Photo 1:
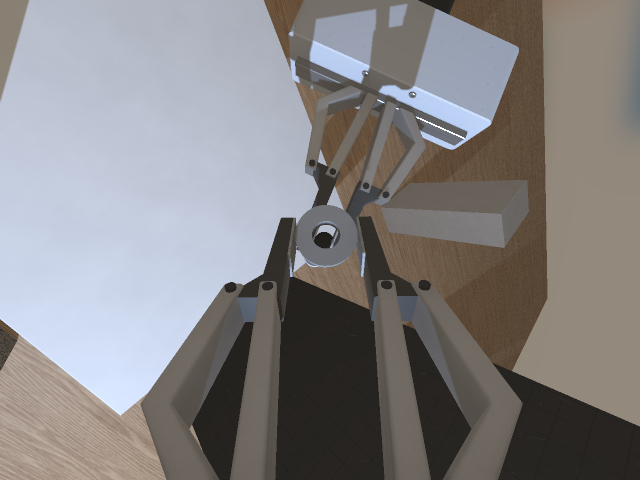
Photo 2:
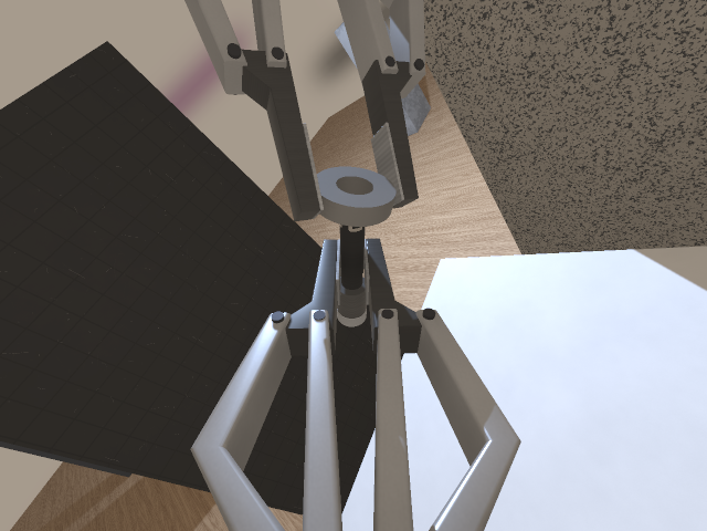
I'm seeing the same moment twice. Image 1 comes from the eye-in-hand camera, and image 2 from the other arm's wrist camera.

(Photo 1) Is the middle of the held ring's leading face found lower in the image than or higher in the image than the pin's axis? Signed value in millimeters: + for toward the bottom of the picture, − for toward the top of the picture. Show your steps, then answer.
Leading end at (326, 237), pin at (324, 240)
Gap along the axis ≈ 2.2 mm
Pushed straight on, it lands at (325, 238)
Its miss has a component of 2.4 px toward the top of the picture
Scale that way ≈ 1.65 px/mm
Offset = 2.4 / 1.65 = 1.5 mm
So: -1.5
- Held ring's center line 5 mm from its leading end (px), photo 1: (326, 236)
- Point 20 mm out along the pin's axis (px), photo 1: (328, 234)
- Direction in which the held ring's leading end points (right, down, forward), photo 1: [0.02, 0.19, 0.98]
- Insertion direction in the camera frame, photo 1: [-0.09, 0.18, 0.98]
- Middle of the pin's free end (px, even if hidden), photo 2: (352, 206)
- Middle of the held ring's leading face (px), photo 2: (352, 204)
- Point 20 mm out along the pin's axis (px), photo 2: (353, 163)
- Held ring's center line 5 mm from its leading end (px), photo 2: (353, 193)
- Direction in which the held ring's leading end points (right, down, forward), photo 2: [-0.12, 0.74, 0.67]
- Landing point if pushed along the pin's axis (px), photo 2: (352, 208)
